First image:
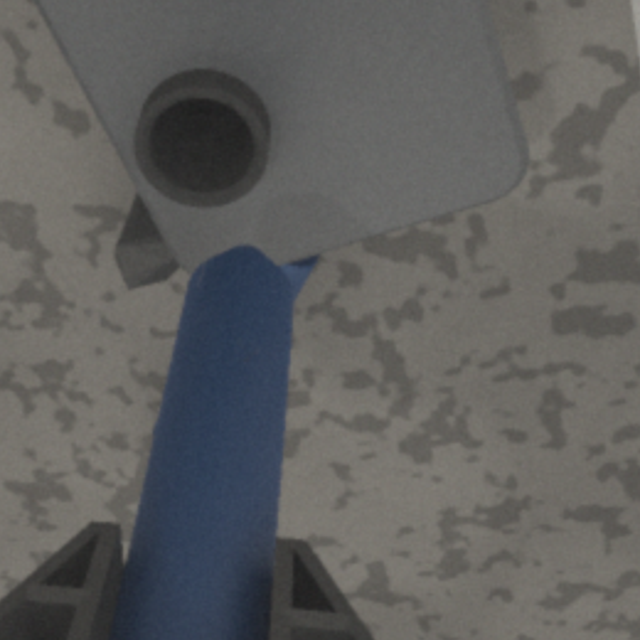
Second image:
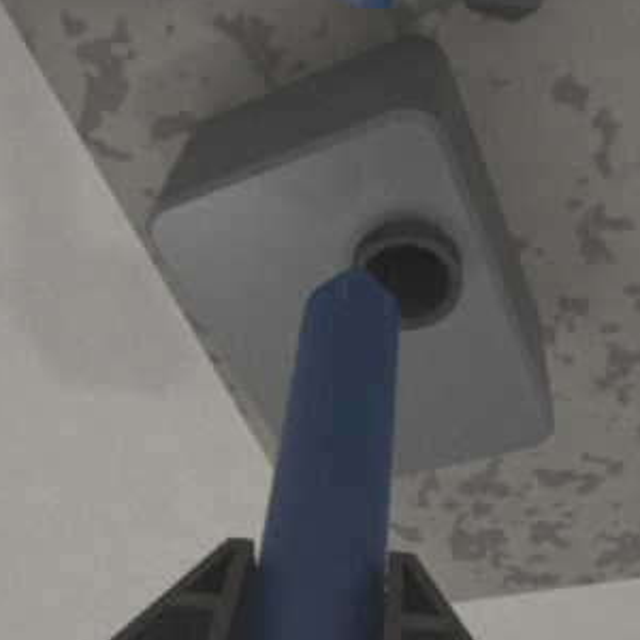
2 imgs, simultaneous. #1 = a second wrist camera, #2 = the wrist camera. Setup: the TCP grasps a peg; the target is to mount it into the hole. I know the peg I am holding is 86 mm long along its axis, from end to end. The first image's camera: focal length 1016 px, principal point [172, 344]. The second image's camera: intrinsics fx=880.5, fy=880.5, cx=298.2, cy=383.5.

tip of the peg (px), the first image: [245, 262]
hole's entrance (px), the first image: [200, 149]
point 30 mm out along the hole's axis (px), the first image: [180, 243]
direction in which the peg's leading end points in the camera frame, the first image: [0.14, -0.61, 0.78]
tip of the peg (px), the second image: [355, 282]
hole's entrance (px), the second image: [405, 285]
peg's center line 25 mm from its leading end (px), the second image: [345, 366]
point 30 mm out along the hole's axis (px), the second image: [399, 371]
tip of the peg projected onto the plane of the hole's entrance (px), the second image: [362, 236]
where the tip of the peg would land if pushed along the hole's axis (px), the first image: [252, 207]
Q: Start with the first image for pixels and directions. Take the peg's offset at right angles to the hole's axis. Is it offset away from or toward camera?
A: Away
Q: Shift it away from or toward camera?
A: Toward
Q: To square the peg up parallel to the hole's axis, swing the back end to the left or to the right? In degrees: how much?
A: 1 degree right
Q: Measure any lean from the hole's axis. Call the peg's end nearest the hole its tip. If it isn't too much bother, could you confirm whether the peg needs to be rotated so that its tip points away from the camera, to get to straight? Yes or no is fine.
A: No
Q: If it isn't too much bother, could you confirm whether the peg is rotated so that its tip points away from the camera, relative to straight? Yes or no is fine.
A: Yes
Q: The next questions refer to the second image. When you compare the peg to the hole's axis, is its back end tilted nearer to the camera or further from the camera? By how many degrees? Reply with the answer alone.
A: 2 degrees further
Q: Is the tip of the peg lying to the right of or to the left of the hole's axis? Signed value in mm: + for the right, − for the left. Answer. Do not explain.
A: -10
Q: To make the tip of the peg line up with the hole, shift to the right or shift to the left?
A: right
